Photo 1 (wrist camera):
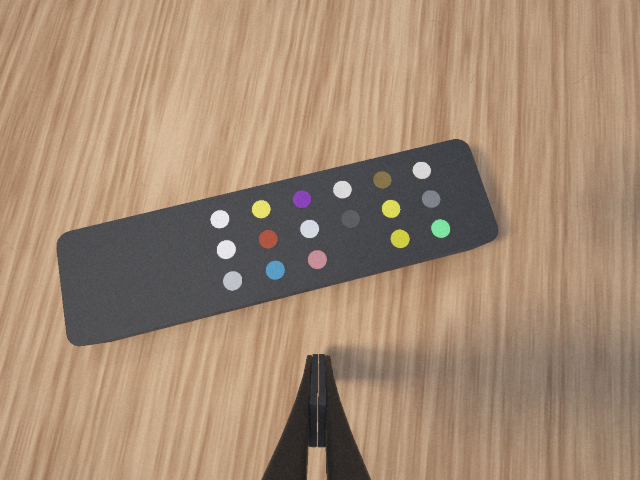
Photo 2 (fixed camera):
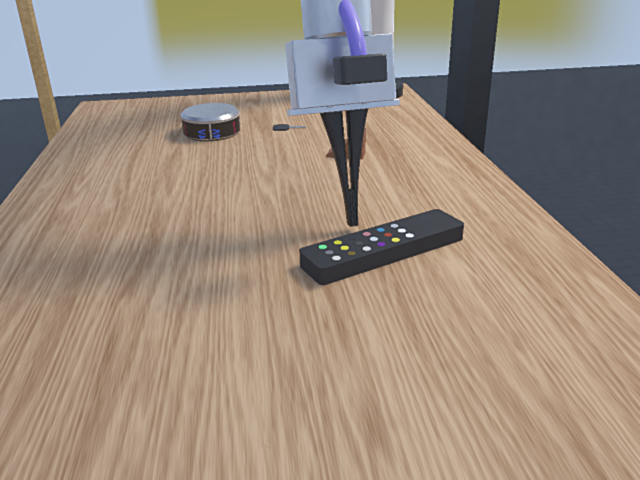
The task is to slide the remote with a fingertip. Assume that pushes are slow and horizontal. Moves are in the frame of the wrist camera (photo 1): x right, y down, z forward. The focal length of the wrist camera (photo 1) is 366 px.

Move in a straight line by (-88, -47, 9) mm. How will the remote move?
It slides, and turns clockwise by about 20° (seen from above).

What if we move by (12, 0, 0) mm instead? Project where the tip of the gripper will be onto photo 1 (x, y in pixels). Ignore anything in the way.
(349, 370)

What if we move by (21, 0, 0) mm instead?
(375, 370)
